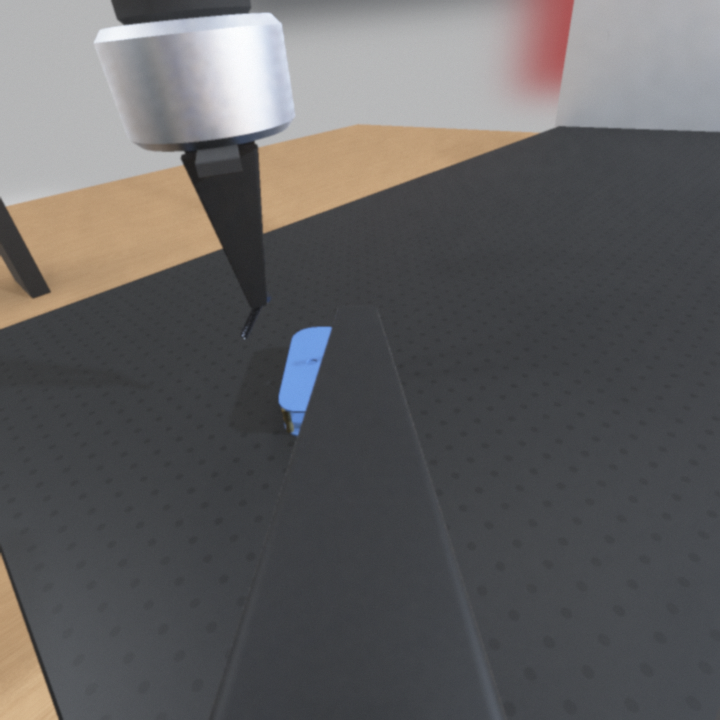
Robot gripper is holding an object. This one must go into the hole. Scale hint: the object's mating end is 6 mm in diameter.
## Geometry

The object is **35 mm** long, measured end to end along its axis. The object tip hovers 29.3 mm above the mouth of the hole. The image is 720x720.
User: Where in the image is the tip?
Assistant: (243, 336)
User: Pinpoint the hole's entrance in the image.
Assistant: (311, 361)
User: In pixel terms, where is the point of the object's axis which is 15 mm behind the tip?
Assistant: (252, 318)
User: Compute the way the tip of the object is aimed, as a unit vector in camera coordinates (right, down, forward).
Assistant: [-0.48, 0.79, 0.39]
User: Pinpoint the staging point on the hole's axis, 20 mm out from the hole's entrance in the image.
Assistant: (307, 338)
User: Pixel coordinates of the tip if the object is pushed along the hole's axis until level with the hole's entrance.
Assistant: (253, 371)
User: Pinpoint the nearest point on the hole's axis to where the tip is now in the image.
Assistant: (305, 327)
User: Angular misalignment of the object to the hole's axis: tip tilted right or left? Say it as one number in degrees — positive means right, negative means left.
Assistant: -34
